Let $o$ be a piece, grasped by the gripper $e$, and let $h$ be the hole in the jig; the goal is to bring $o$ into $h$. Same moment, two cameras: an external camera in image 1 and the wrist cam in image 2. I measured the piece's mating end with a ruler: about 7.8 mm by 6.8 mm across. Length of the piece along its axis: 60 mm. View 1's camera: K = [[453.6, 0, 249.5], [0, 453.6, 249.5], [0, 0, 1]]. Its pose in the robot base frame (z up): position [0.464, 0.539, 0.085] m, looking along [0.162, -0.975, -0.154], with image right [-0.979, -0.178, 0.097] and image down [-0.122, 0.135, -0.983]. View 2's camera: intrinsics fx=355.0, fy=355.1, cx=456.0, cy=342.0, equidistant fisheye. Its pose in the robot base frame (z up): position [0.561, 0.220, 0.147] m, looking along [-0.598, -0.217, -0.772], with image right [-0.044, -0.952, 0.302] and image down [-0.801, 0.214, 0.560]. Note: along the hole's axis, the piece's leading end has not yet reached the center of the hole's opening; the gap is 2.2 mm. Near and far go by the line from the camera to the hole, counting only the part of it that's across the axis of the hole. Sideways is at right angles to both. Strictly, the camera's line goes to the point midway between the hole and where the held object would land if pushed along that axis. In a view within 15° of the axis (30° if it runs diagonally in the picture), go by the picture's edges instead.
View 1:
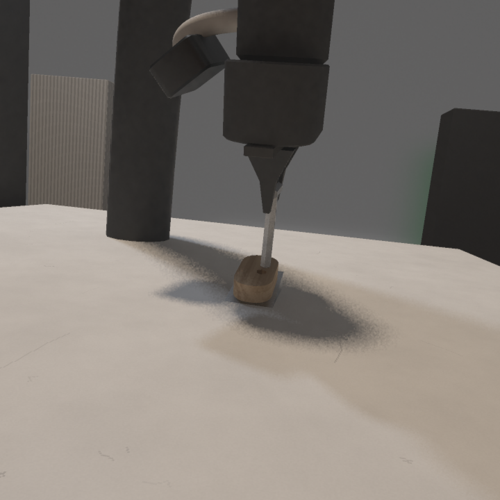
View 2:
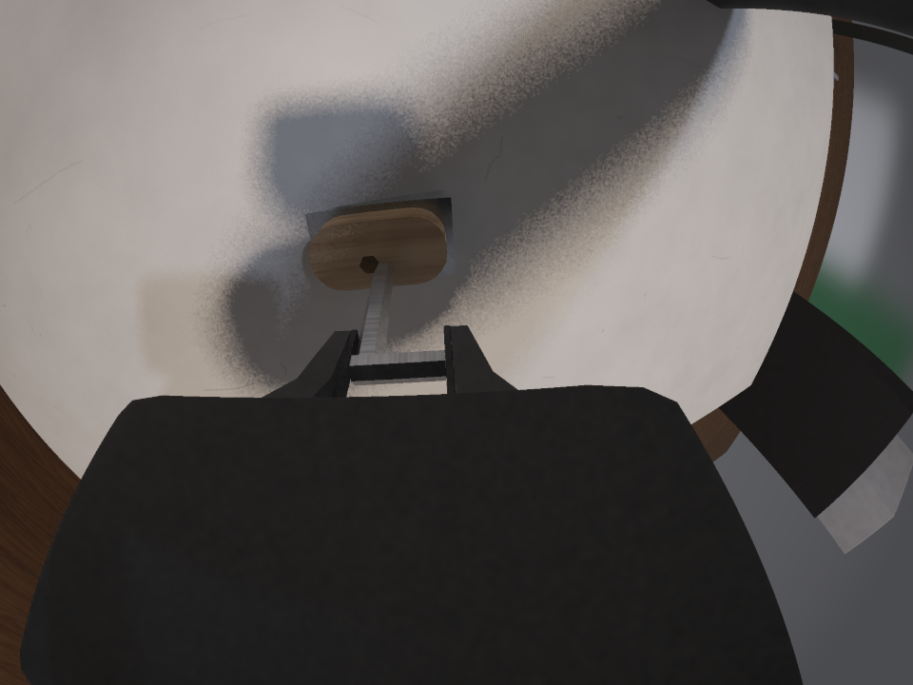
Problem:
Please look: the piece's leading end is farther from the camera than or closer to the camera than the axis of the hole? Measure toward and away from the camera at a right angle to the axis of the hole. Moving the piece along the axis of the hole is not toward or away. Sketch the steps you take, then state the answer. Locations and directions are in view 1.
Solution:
View 1: tip at (265, 266), hole at (261, 271)
View 2: tip at (384, 269), hole at (369, 264)
Let g be the gap along the axis, d the offset away from view 1's camera, and s the offset to the right in view 1
s ≈ 2.6 mm
In view 1 it looks 4.3 mm out along the axis: 0.9 g + 0.43 d = 4.3
In view 2 it looks 6.1 mm across the axis (right is positive): 0.81 d + 0.59 s = 6.1
Solving: g = 2.1 mm, d = 5.6 mm
Final answer: farther
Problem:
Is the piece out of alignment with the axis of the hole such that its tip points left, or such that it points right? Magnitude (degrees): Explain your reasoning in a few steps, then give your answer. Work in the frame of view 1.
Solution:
Tip at (265, 266)
30 mm back along its center line: (269, 227)
If it were straight, that would be at (268, 228)
The difference has a component of 1.4 px right
At about 1.4 px/mm, that's 1.4 / 1.4 = 1.0 mm
Its rear end leans asin(1.0 / 30) = 2° that way, so its tip points left
Final answer: left, 2°
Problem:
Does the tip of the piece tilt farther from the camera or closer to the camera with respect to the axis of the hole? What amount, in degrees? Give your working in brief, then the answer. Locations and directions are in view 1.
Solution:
Tip at (265, 266)
30 mm back along its center line: (269, 227)
If it were straight, that would be at (268, 228)
The difference has a component of 0.3 px farther from the camera
At about 0.48 px/mm, that's 0.3 / 0.48 = 0.6 mm
Its rear end leans asin(0.6 / 30) = 1° that way, so its tip points closer to the camera
Final answer: closer, 1°
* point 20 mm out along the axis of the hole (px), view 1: (263, 246)
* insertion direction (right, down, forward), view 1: [-0.05, 0.92, 0.39]
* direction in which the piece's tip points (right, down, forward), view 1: [-0.08, 0.93, 0.37]
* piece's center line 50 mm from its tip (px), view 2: (370, 355)
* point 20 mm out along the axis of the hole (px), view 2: (360, 289)
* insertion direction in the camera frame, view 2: [-0.06, -0.59, 0.80]
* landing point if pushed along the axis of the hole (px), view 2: (385, 267)
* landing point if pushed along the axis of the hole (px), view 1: (265, 268)
